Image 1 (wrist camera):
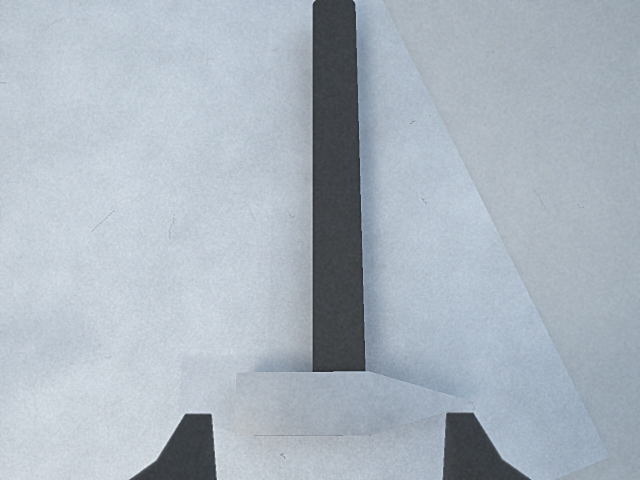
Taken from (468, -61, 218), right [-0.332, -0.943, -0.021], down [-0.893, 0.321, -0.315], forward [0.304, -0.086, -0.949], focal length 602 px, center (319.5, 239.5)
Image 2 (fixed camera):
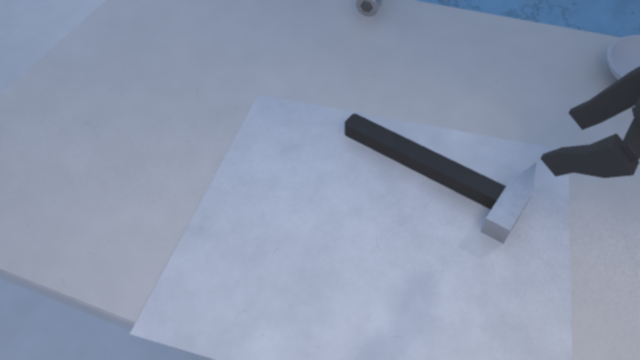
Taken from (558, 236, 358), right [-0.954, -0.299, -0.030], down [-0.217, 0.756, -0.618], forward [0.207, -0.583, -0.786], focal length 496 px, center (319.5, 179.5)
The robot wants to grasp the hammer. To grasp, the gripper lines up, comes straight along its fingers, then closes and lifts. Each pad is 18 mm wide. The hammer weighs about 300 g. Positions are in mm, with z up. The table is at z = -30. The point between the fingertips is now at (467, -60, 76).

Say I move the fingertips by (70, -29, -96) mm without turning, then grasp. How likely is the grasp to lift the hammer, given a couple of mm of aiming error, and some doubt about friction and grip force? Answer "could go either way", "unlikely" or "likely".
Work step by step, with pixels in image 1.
Open fingertips: (278, 251) and (401, 250)
Their height above the table: 10 mm
Way in: clear.
The fingers overlap it by 14 mm from their tips.
Width at the pads: 19 mm
Once gripped, the pads press on it head-on.
Weight: about 300 g
Center of mass: (331, 374)
The pads can hold that.
Answer: likely
